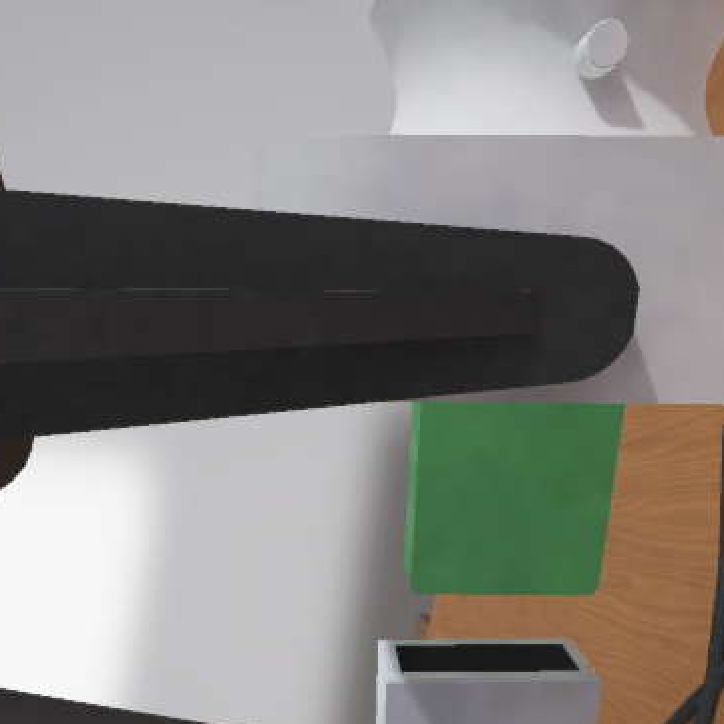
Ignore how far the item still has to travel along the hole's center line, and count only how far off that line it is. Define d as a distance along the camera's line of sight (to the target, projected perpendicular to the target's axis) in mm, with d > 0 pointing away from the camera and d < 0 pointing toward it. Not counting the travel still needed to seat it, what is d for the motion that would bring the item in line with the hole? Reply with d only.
3

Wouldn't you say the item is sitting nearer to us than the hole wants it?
Yes

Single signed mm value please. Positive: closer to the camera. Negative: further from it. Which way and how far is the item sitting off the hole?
3

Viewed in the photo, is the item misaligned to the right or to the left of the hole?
Right

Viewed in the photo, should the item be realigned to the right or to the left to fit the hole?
Left

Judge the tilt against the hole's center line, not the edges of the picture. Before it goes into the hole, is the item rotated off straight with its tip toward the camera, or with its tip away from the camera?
It's rotated with its tip toward the camera.

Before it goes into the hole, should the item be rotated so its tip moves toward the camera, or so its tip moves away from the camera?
It should be rotated so its tip moves away from the camera.
